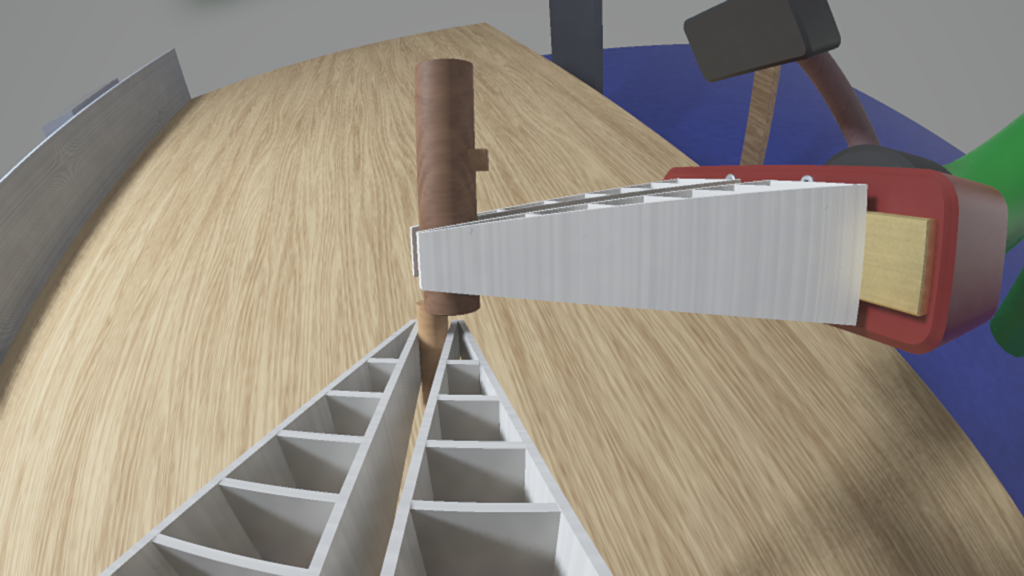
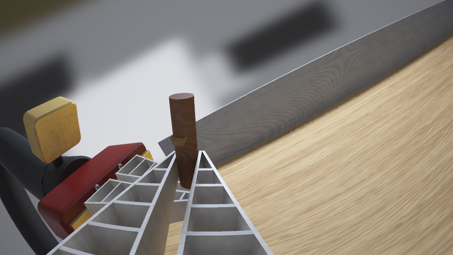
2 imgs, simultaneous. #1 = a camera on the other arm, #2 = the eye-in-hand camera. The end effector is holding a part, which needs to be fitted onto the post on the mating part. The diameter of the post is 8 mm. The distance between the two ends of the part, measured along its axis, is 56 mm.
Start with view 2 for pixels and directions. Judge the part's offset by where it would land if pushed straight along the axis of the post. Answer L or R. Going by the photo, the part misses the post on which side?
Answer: L
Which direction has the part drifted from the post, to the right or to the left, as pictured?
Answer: It has drifted to the left.
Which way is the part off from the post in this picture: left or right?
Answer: left
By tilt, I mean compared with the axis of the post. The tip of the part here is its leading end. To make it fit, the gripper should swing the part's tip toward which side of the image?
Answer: Right
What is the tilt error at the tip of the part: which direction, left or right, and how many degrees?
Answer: Left, 2.0°
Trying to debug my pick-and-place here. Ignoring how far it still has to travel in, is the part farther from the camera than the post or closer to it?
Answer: Closer
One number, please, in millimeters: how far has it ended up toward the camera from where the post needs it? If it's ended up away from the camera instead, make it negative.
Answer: +1 mm
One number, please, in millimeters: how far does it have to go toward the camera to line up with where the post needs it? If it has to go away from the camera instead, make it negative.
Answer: -1 mm
